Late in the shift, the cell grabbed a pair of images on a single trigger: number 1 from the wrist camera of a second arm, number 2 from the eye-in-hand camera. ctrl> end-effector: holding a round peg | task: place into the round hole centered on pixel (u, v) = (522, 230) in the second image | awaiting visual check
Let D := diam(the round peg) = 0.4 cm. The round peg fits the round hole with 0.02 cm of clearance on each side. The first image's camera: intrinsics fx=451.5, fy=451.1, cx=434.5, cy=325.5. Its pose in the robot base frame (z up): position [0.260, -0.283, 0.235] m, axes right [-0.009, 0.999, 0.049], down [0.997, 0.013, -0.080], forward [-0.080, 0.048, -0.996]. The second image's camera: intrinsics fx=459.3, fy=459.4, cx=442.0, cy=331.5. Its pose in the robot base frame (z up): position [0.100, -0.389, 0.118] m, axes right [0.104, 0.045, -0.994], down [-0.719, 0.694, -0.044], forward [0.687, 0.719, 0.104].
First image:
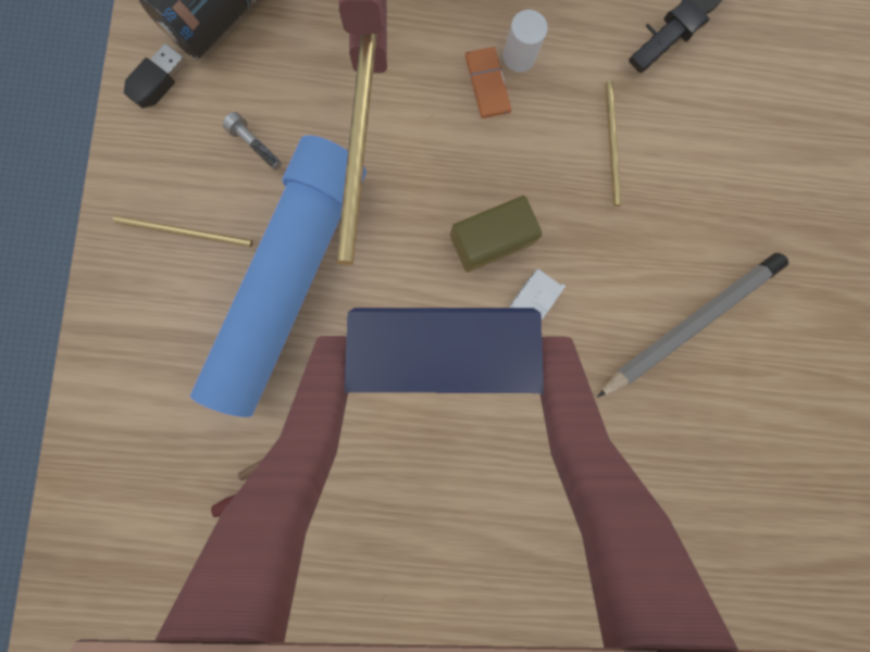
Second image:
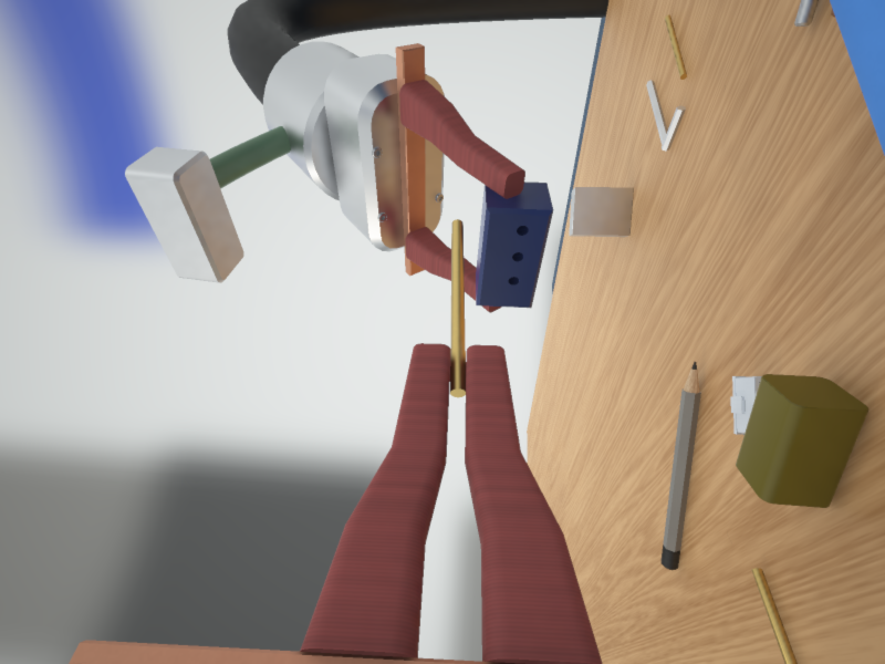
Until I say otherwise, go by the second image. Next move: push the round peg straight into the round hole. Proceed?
Not yet. Swing the round peg's back end 4° towards the camera, pivoting on its tip. Move the round peg 0.0231 m right and 0.0106 m away from the camera. Then slide it straight in.
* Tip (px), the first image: (344, 262)
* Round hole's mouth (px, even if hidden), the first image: (387, 315)
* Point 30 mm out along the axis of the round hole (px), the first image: (389, 214)
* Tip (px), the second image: (457, 224)
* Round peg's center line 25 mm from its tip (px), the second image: (457, 272)
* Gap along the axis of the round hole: 0.0083 m
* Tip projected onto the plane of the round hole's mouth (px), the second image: (457, 211)
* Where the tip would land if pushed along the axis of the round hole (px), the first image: (343, 298)

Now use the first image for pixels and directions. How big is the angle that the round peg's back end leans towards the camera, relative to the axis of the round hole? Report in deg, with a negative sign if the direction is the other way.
-1

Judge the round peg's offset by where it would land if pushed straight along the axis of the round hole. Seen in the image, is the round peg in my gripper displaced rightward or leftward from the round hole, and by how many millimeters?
Leftward, 11.0 mm

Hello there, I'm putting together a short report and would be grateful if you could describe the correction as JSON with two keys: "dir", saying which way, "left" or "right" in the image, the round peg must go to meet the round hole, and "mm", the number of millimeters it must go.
{"dir": "right", "mm": 11.0}
